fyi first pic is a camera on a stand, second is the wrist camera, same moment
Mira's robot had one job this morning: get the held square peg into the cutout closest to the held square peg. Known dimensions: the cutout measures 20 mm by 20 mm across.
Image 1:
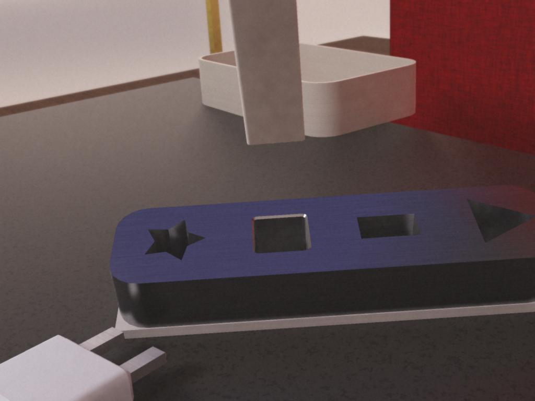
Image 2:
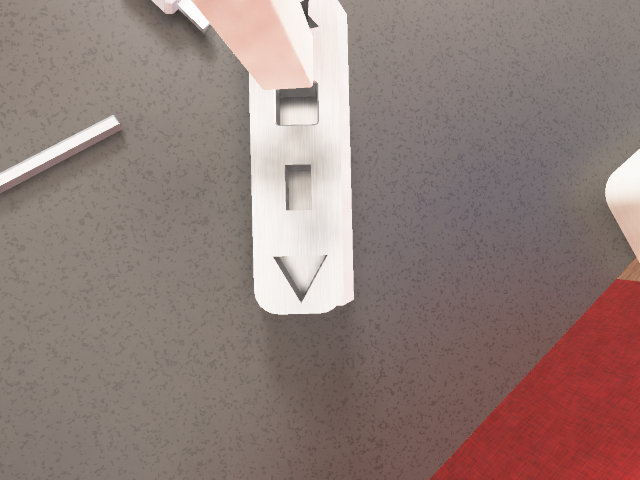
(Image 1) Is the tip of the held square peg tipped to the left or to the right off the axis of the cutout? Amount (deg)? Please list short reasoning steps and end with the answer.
Tip at (275, 124)
30 mm back along its center line: (267, 50)
If it were straight, that would be at (270, 42)
The difference has a component of 3.4 px to the left
At about 3.24 px/mm, that's 3.4 / 3.24 = 1.0 mm
Its tail end leans asin(1.0 / 30) = 2° that way, so its tip points to the right
Final answer: right, 2 deg

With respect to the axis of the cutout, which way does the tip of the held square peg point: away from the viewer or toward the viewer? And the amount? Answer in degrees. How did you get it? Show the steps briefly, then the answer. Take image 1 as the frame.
Tip at (275, 124)
30 mm back along its center line: (267, 50)
If it were straight, that would be at (270, 42)
The difference has a component of 6.9 px toward the viewer
At about 1.43 px/mm, that's 6.9 / 1.43 = 4.8 mm
Its tail end leans asin(4.8 / 30) = 9° that way, so its tip points away from the viewer
Final answer: away, 9 deg
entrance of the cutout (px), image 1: (280, 232)
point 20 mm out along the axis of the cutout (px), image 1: (278, 190)
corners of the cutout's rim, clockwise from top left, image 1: (253, 218), (305, 214), (309, 248), (254, 252)
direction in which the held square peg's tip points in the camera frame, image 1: [0.08, 0.68, 0.72]
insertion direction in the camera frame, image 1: [0.05, 0.79, 0.61]
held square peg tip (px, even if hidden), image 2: (287, 63)
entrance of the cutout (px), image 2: (296, 103)
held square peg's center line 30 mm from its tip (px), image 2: (263, 19)
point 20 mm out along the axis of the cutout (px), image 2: (293, 89)
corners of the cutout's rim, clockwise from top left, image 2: (275, 83), (316, 82), (317, 123), (276, 124)
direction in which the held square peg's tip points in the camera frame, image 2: [0.16, 0.03, 0.99]
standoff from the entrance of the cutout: 47.5 mm
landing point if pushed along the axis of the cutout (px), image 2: (295, 103)
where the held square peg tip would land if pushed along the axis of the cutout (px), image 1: (280, 233)
